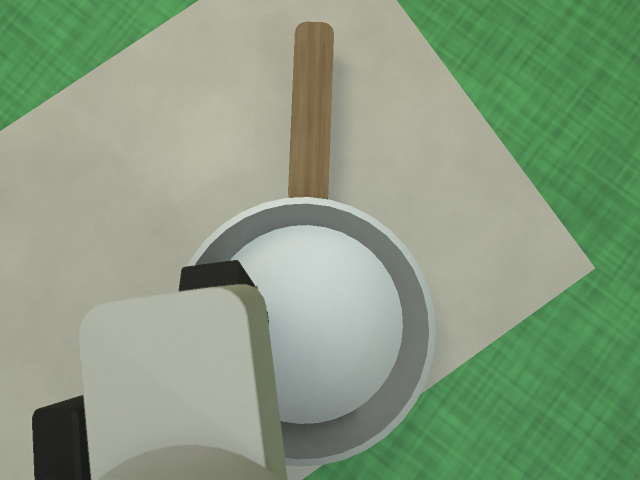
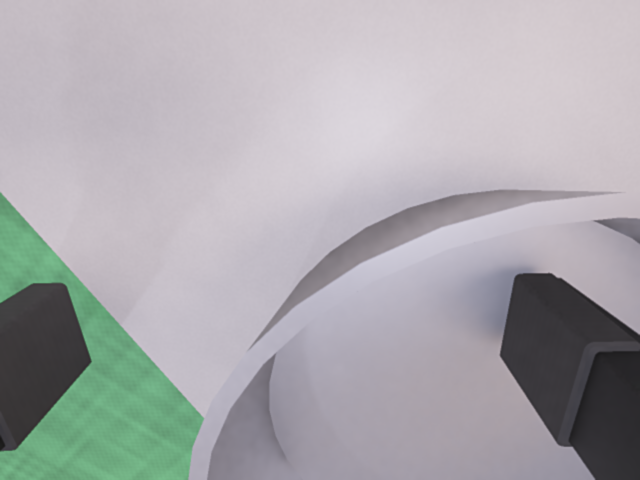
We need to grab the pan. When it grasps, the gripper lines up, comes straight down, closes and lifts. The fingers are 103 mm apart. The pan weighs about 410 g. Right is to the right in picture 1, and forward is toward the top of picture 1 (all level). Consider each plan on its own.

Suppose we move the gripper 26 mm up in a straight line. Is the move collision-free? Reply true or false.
true

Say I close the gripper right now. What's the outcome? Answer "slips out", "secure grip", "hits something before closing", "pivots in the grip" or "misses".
pivots in the grip

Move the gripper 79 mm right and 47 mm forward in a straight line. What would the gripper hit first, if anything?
The pan

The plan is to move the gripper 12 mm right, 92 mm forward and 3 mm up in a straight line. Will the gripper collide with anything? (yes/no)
yes
